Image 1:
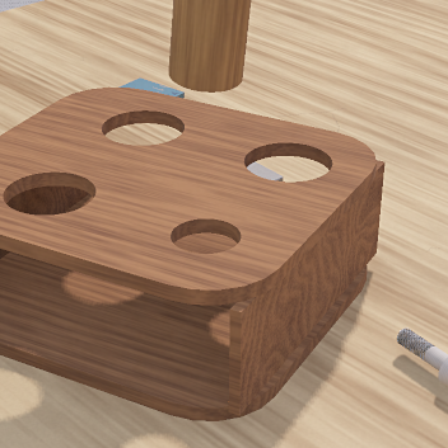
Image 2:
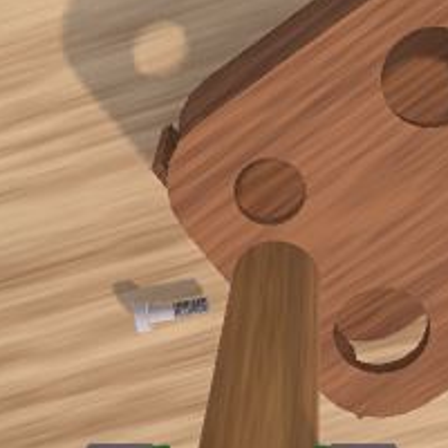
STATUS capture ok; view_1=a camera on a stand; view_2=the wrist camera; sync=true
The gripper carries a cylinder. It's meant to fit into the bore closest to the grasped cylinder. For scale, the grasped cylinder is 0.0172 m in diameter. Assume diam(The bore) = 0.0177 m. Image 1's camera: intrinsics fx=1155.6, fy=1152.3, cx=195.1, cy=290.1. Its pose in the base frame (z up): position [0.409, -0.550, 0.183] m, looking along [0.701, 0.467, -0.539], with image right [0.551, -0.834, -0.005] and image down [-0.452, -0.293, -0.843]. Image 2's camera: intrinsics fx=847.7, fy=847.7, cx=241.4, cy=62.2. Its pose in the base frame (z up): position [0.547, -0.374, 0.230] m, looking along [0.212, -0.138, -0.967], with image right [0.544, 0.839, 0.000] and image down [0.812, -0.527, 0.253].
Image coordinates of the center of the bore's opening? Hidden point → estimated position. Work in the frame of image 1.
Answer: (205, 235)
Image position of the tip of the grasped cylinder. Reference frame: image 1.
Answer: (205, 75)
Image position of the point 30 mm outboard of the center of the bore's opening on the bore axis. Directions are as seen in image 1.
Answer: (205, 125)
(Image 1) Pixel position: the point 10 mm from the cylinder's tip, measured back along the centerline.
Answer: (209, 34)
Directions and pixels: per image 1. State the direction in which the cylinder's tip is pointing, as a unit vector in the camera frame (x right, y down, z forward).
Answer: [-0.08, 0.80, 0.59]
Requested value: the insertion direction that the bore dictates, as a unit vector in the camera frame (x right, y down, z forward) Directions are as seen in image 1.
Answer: [0.01, 0.84, 0.54]
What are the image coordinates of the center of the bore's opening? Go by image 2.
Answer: (269, 191)
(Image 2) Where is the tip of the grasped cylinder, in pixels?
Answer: (276, 279)
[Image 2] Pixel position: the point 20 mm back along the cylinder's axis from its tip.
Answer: (270, 342)
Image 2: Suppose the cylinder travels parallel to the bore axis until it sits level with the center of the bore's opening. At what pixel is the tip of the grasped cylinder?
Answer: (269, 191)
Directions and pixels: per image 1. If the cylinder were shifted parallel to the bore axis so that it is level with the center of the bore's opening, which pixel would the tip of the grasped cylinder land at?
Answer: (205, 235)
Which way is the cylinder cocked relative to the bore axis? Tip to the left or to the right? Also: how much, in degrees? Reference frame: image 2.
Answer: 6° right
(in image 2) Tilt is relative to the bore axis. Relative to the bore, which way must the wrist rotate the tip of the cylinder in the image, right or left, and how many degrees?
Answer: Left, 6 degrees
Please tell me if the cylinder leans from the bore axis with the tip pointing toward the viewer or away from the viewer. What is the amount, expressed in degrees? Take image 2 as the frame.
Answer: 2° toward
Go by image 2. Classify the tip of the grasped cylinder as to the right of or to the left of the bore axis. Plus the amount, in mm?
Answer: 0 mm
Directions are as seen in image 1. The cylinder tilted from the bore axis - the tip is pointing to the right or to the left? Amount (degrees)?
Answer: 5° left
